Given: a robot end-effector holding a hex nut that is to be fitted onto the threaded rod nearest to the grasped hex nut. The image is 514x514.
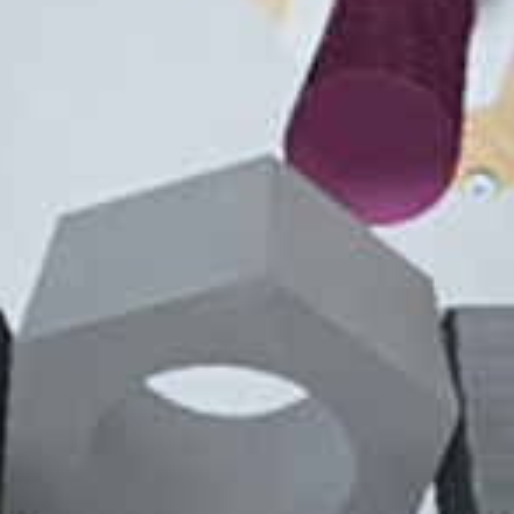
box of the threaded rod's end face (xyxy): [287, 79, 453, 226]

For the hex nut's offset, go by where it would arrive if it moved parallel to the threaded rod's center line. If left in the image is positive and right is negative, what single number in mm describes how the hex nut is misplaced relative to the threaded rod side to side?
+9.6 mm

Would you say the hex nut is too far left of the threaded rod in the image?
Yes
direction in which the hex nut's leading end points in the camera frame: [0.00, -0.56, 0.83]

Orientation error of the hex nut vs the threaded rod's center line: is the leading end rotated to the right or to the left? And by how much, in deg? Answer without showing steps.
left, 10°
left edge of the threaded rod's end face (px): [289, 132]
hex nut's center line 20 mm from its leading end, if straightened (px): [182, 467]
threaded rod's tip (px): [369, 156]
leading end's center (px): [231, 330]
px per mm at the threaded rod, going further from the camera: 6.7

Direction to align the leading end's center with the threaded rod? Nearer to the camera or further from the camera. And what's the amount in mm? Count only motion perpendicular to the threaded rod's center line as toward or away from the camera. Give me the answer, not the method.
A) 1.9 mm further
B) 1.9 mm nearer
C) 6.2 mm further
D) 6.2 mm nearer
D
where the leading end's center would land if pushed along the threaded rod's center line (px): [287, 174]
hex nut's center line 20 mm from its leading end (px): [221, 466]
